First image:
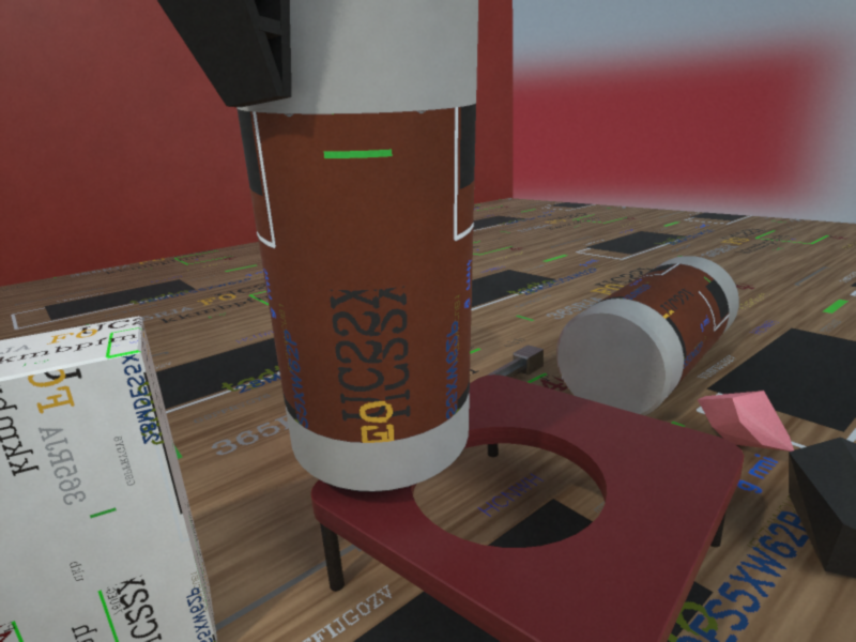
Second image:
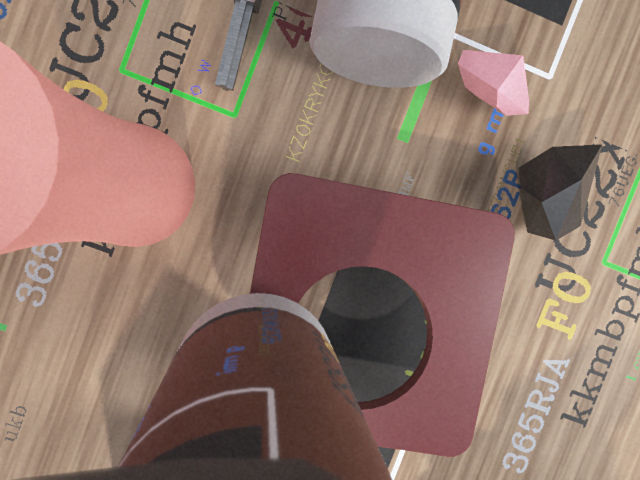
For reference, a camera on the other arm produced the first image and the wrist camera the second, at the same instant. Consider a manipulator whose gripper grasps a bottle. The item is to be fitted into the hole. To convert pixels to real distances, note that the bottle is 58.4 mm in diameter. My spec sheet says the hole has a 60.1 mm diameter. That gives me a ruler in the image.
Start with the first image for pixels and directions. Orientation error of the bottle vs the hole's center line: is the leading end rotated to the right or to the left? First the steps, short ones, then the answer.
Leading end at (381, 432)
50 mm back along its center line: (372, 294)
If it were straight, that would be at (367, 288)
The difference has a component of 6.6 px to the right
At about 3.34 px/mm, that's 6.6 / 3.34 = 2.0 mm
Its tail end leans asin(2.0 / 50) = 2° that way, so its leading end points to the left
=> Left
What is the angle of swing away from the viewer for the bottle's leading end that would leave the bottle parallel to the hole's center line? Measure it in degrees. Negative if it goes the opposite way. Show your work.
If it were straight, the bottle would be seen about 59° from end-on
It's seen about 52° from end-on
Its tail end leans 59 - 52 = 7° toward the viewer, so its leading end points away from the viewer
=> -7
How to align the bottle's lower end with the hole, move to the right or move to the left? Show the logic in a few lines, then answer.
Leading end at (381, 432), hole at (506, 477)
Gap along the axis ≈ 9.5 mm
Pushed straight in, it lands at (383, 456)
Its miss has a component of 121.1 px to the left
Scale that way ≈ 3.05 px/mm
Offset = 121.1 / 3.05 = 39.7 mm
=> Right
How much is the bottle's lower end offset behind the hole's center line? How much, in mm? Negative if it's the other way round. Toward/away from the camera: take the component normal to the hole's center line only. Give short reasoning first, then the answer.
The first image: leading end at (381, 432), hole at (506, 477)
The second image: leading end at (256, 366), hole at (361, 338)
Let g be the gap along the axis, d the offset away from the first image's camera, and s the offset to the right in the first image
s ≈ -39.7 mm
In the first image it looks 13.0 mm out along the axis: 0.81 g + 0.59 d + 0.08 s = 13.0
In the second image it looks -9.9 mm out along the axis: 0.34 g - 0.94 d - 0.02 s = -9.9
Solving: g = 9.2 mm, d = 14.7 mm
=> 14.7
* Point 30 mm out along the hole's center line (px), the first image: (505, 391)
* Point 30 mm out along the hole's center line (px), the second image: (376, 366)
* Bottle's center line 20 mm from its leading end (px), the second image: (256, 393)
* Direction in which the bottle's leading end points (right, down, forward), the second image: [-0.15, -0.13, 0.98]
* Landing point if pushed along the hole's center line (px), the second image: (259, 357)
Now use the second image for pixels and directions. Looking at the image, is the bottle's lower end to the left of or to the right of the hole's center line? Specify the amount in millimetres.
Left, 42.3 mm
